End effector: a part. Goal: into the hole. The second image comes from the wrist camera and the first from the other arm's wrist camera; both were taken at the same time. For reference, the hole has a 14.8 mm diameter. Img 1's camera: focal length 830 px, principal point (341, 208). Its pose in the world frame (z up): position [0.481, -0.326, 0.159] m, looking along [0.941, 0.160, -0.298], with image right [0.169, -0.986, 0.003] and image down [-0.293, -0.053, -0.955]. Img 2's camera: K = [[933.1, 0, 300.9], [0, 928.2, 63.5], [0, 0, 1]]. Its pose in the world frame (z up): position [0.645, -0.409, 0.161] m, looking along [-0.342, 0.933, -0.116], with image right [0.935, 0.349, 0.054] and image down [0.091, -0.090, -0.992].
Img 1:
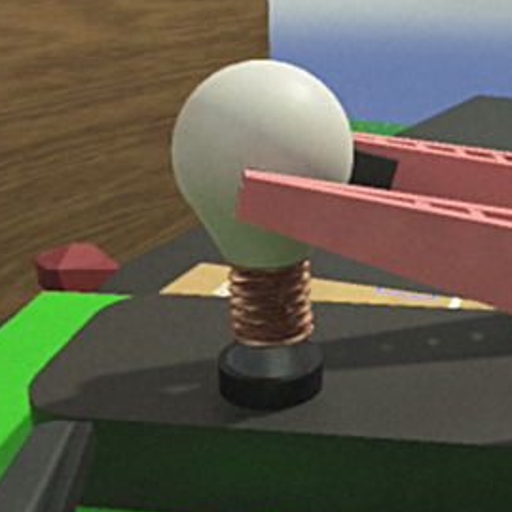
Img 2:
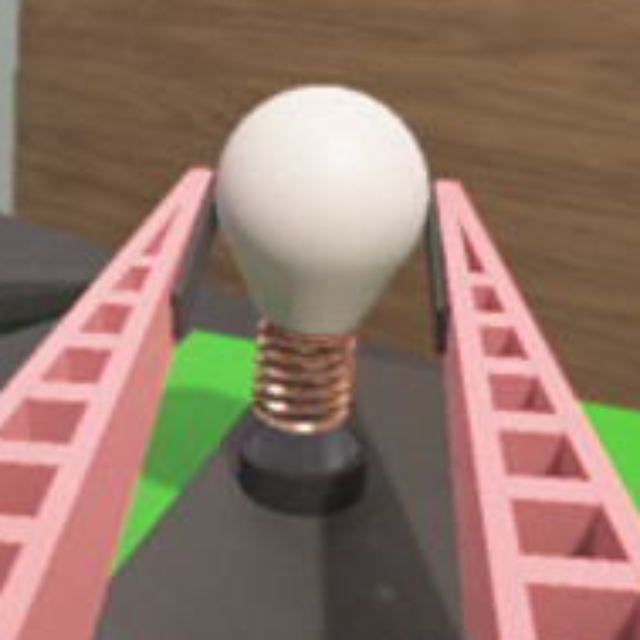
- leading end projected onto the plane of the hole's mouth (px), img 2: (296, 444)
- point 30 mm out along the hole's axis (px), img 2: (315, 235)
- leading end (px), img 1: (271, 332)
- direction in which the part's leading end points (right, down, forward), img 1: [0.02, 0.97, 0.26]
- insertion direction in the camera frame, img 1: [0.00, 0.95, 0.30]
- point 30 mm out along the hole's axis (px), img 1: (266, 188)
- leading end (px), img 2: (298, 410)
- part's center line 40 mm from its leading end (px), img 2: (328, 127)
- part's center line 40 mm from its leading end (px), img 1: (260, 95)
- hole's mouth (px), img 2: (303, 443)
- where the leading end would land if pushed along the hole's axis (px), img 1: (272, 359)
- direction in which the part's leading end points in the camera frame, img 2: [-0.10, 0.99, 0.10]

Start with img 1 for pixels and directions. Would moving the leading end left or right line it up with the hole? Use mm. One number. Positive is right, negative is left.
0

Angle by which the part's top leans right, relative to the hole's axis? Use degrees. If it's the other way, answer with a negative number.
-1

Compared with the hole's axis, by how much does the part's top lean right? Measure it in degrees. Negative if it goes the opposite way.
-1
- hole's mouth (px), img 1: (270, 356)

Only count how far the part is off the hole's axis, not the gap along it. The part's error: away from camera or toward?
Toward the camera.

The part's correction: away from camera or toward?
Away from the camera.

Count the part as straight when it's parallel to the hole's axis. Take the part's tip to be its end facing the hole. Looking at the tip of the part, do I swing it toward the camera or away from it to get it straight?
Away
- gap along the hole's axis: 5 mm
